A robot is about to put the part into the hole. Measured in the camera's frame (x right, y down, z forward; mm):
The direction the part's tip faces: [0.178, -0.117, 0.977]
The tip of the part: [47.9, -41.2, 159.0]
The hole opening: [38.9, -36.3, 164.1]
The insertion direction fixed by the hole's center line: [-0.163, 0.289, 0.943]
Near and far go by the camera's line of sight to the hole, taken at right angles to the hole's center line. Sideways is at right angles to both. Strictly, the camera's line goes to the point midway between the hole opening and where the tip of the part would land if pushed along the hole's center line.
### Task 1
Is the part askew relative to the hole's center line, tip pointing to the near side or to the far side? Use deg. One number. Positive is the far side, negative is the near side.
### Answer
+31

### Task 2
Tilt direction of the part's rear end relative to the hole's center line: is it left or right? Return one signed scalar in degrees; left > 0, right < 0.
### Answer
0

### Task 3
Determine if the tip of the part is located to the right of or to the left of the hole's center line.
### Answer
right

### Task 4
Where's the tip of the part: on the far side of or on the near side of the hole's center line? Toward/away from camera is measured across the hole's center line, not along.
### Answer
far side
